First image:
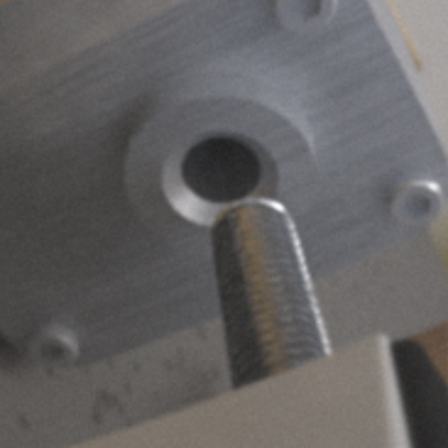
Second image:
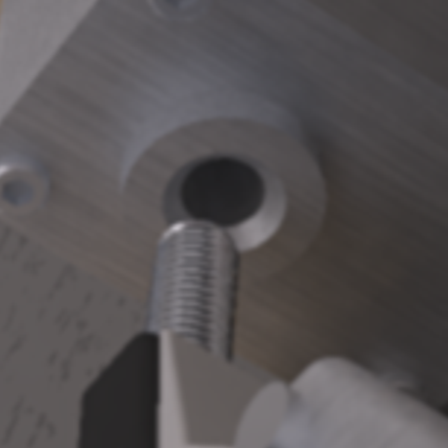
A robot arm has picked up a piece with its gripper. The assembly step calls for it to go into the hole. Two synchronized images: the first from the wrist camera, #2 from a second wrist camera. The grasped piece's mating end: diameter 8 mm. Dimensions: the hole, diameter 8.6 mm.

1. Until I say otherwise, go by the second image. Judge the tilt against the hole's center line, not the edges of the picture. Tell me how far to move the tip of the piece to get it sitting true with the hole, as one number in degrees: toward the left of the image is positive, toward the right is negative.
5°
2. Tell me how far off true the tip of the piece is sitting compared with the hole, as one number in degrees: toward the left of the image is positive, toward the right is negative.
-5°
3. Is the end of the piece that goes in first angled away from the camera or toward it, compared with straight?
away
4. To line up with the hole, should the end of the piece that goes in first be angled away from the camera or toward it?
toward
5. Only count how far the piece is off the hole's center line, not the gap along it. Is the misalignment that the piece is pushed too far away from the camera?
No
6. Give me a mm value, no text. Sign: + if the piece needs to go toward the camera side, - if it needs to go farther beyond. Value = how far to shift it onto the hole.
-2.4
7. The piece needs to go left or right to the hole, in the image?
Right
